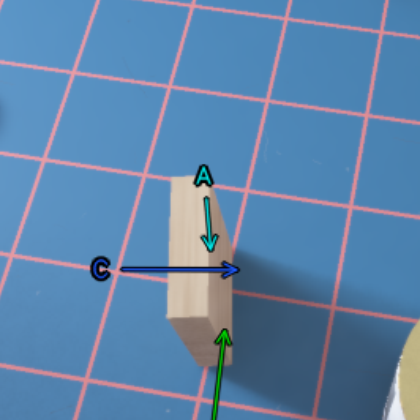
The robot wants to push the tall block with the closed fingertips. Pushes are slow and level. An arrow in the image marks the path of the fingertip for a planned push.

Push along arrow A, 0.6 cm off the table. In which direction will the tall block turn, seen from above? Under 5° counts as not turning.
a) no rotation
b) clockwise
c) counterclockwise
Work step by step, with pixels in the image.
The push goes from (206, 198) to (210, 249).
In the image, it goes mostly down.
The center of mass is at (203, 277). Projected to the push's height, it's at (214, 301).
The push's line passes through the center of mass.
Pushing down, through the center of mass, slides it with almost no turn.
Answer: a
